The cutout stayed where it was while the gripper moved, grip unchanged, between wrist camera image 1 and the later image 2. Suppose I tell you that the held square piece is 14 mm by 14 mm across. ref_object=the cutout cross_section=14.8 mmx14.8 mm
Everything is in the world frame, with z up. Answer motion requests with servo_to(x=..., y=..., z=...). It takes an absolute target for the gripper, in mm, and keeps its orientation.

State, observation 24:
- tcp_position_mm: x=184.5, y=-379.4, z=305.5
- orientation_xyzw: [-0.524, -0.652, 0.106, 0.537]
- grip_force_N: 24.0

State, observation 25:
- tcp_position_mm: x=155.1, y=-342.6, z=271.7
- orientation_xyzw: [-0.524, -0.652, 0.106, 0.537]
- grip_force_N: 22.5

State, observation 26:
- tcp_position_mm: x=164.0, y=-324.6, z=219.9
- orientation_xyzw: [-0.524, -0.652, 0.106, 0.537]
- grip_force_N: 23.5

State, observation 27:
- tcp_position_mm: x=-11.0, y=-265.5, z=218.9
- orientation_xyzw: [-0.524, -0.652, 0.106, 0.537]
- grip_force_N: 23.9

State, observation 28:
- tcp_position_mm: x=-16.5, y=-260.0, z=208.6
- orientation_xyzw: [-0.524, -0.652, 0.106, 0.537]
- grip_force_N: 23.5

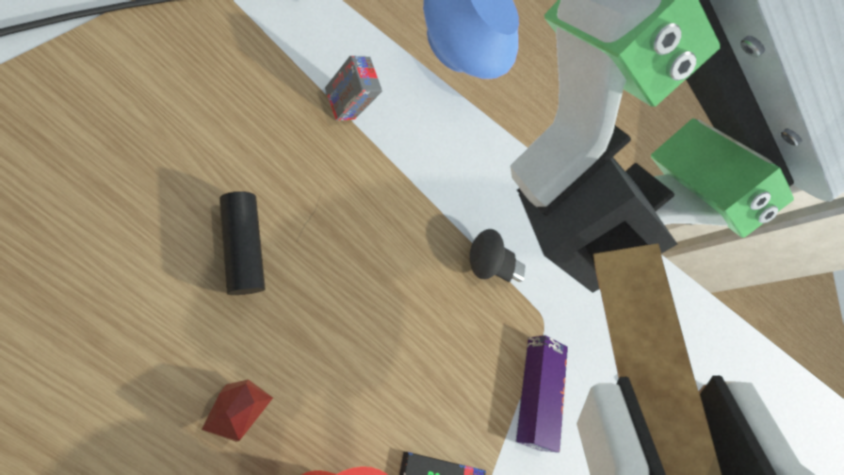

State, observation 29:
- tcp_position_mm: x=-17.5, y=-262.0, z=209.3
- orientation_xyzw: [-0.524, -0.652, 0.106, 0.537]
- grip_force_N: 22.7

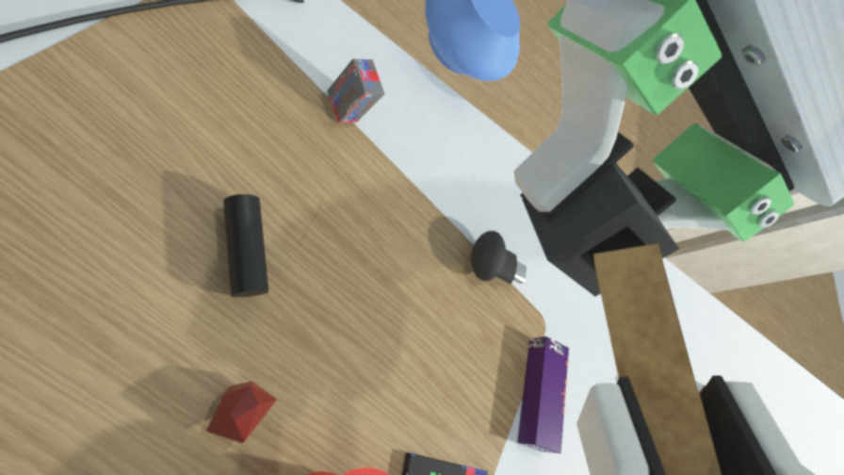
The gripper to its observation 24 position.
servo_to(x=184.5, y=-379.4, z=305.5)

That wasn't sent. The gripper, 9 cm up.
servo_to(x=-17.5, y=-262.0, z=299.3)
